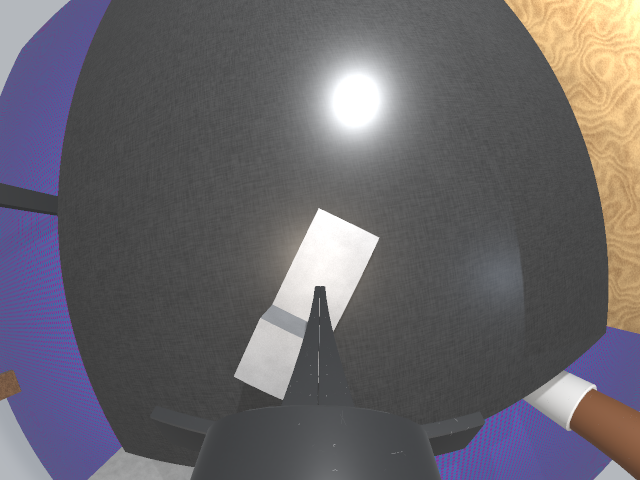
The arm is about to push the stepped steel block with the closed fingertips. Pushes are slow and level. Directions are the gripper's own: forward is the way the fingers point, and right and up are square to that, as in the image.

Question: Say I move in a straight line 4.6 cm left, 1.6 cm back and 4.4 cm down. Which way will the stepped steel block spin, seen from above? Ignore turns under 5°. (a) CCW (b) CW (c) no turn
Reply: a

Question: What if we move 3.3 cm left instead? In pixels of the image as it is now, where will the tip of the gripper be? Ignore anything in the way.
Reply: (272, 286)

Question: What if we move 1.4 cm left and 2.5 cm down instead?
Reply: (300, 317)
